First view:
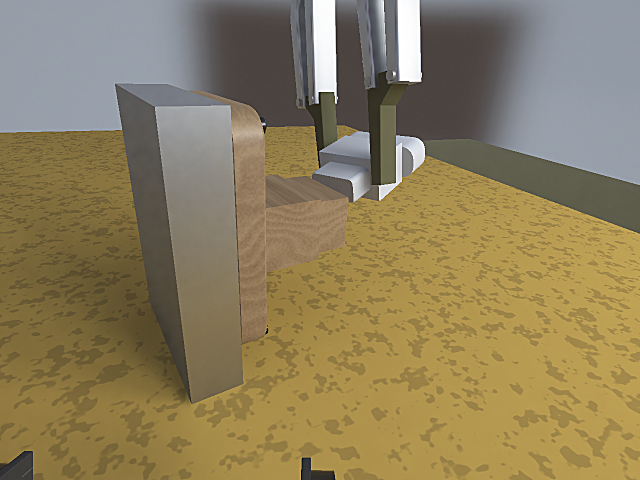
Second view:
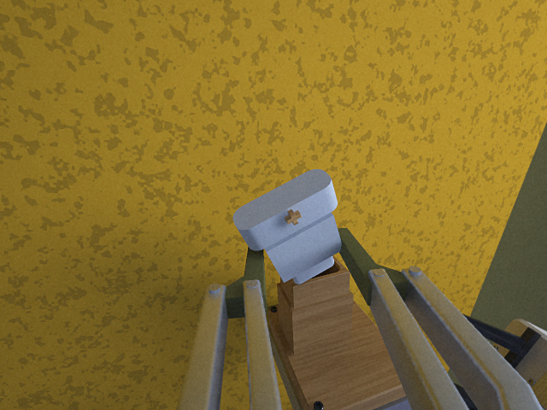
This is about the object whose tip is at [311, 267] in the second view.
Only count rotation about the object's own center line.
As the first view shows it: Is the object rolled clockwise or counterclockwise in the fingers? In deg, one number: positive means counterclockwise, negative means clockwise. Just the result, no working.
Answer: -16

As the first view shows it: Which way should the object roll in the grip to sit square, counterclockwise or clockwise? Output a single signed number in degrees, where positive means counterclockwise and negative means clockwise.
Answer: 16
